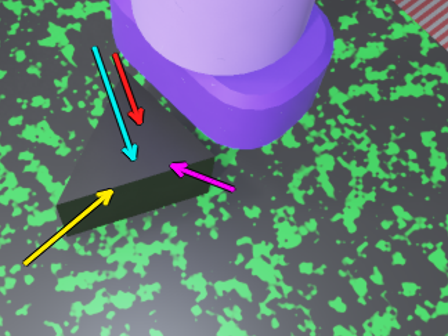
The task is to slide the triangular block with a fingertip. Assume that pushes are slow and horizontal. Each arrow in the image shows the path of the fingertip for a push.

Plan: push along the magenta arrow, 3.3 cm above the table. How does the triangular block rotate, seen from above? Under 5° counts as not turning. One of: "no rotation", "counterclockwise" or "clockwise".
counterclockwise
